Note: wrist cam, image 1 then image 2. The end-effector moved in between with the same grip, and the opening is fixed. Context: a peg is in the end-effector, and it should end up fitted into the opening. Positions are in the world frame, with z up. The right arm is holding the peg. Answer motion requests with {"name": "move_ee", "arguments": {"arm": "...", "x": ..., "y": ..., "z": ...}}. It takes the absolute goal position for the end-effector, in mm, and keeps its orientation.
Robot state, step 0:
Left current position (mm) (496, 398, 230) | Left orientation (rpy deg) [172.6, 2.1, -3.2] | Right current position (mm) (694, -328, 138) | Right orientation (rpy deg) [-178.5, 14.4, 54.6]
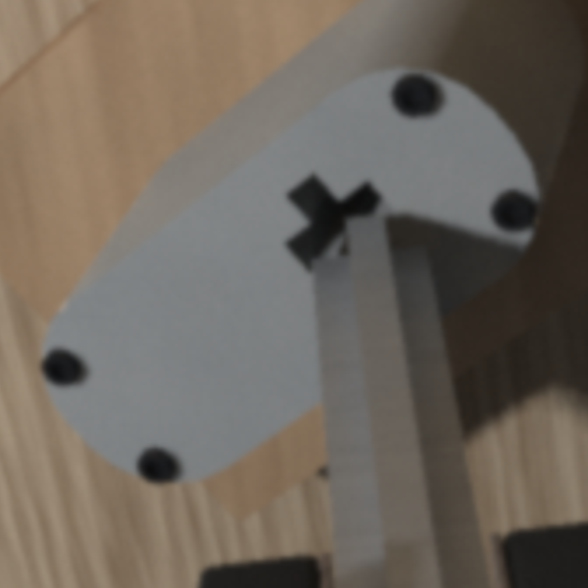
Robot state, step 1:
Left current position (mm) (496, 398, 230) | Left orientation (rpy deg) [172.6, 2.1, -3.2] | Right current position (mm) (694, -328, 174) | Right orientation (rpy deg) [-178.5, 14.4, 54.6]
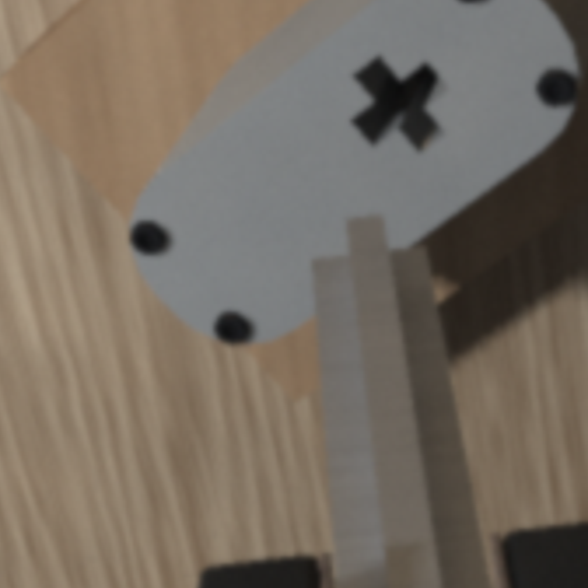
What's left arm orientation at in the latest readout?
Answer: [172.6, 2.1, -3.2]

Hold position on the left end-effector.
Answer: {"name": "move_ee", "arguments": {"arm": "left", "x": 496, "y": 398, "z": 230}}
